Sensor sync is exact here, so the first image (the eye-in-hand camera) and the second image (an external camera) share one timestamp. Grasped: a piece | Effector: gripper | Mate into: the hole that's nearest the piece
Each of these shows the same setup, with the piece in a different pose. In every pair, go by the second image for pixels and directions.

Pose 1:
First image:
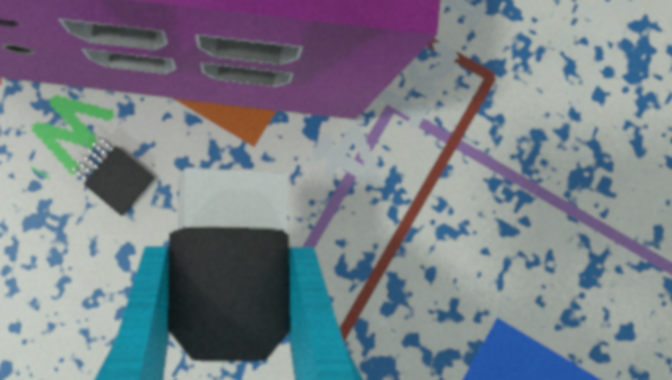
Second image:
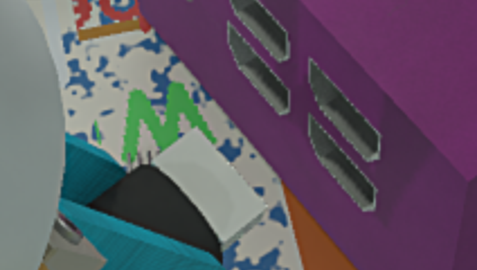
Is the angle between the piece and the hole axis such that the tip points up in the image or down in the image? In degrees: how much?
4° up
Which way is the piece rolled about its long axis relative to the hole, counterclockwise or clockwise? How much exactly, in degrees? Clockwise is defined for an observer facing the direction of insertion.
12° clockwise
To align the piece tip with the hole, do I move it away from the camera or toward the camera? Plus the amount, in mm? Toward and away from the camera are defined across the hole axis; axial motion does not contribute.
4.0 mm away
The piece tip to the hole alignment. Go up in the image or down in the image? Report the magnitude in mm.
2.5 mm down

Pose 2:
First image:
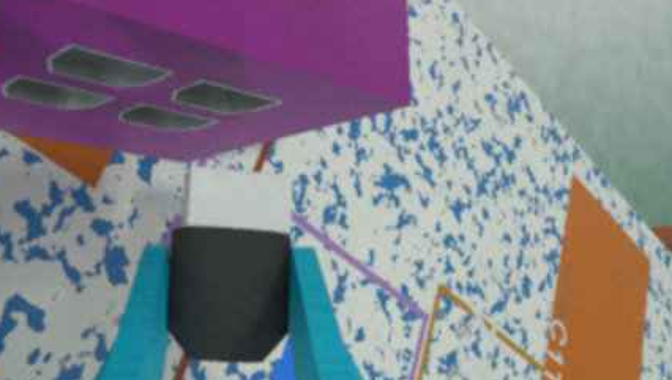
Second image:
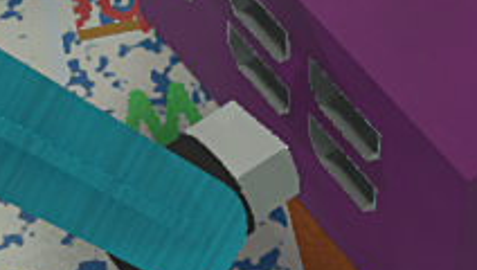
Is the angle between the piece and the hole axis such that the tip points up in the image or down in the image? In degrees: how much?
1° down
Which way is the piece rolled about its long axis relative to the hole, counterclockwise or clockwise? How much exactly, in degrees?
26° counterclockwise
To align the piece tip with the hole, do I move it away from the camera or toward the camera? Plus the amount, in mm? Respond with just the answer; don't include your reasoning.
5.1 mm away
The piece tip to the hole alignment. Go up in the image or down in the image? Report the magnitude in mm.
2.6 mm down
